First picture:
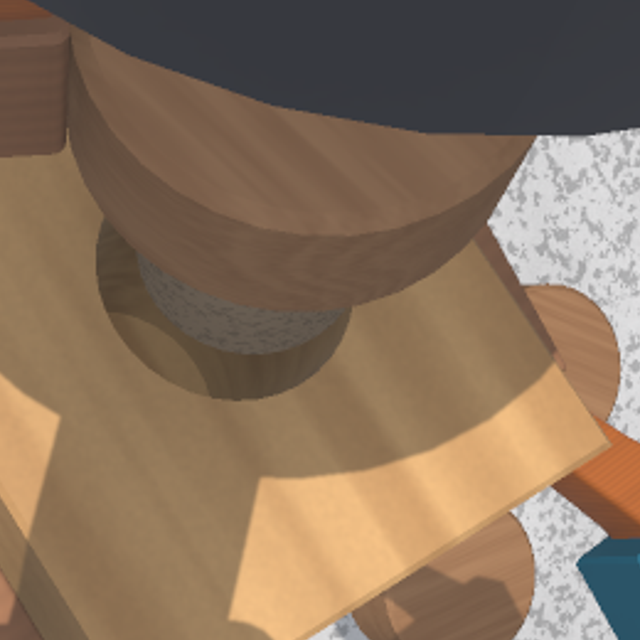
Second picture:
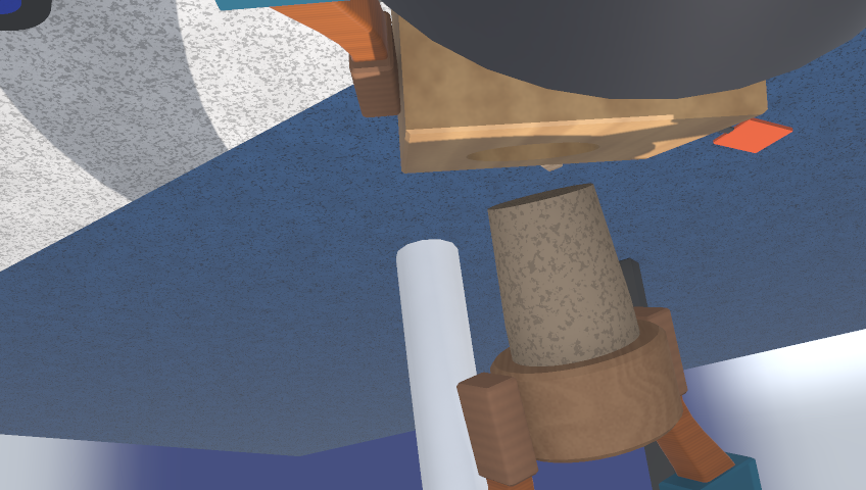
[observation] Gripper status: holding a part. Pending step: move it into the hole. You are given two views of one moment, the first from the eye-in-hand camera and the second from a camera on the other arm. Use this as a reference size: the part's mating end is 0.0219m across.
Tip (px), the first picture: (250, 245)
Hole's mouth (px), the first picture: (226, 272)
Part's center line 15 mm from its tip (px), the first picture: (272, 169)
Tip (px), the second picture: (539, 196)
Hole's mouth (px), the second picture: (532, 152)
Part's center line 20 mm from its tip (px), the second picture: (566, 309)
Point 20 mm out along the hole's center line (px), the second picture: (540, 270)
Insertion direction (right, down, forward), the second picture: [-0.06, -1.00, 0.01]
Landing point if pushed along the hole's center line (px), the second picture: (536, 152)
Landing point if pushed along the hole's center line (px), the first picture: (222, 279)
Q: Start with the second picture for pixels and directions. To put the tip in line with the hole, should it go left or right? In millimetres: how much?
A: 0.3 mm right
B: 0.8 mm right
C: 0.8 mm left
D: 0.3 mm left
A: C
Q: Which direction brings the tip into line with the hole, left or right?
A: Left
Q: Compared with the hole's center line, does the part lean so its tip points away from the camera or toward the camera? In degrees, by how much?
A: 7.7 degrees toward
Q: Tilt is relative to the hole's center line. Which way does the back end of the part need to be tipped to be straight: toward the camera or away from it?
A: The back end needs to be tipped toward the camera.
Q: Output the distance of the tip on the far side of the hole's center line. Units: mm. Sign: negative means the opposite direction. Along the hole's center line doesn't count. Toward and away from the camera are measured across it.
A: -0.3
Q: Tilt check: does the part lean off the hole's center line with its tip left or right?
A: Left
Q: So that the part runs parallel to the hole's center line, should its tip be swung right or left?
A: Right
